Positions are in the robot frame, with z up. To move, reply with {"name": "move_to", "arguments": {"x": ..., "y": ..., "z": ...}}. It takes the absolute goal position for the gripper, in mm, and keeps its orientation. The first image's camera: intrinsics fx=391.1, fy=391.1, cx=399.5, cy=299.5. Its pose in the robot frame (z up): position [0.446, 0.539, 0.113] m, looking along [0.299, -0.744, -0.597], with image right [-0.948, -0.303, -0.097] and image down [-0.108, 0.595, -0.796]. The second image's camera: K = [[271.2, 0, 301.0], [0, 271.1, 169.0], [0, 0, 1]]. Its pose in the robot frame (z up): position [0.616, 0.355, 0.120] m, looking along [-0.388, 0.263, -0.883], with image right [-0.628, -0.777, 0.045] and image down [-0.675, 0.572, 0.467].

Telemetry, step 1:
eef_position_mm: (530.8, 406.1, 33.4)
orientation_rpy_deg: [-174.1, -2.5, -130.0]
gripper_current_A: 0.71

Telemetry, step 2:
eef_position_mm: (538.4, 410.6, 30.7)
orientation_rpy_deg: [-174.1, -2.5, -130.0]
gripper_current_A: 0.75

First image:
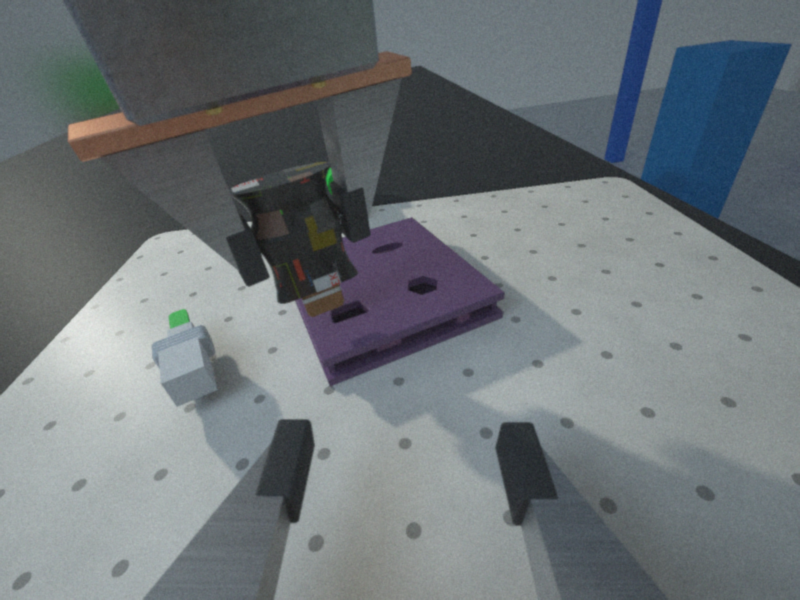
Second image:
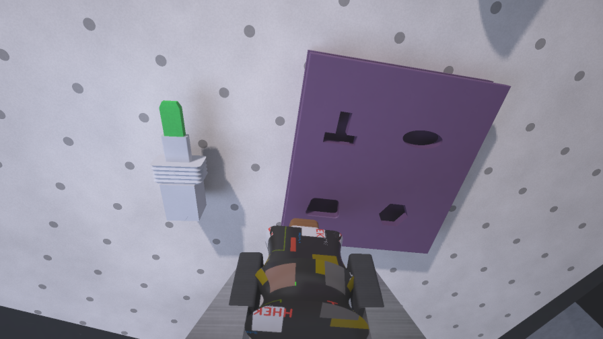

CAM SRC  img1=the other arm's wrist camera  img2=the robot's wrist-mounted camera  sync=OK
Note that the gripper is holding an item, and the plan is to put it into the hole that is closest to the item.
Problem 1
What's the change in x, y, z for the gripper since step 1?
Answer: (7.6, 4.5, -2.7)
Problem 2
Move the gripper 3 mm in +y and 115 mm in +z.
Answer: {"name": "move_to", "arguments": {"x": 538.4, "y": 413.6, "z": 145.7}}
